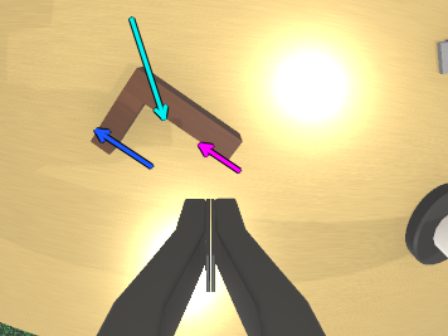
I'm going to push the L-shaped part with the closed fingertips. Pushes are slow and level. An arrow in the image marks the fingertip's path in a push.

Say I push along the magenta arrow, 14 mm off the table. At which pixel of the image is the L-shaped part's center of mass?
(161, 114)

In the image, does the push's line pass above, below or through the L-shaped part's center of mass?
Through it

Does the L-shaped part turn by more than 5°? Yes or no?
No
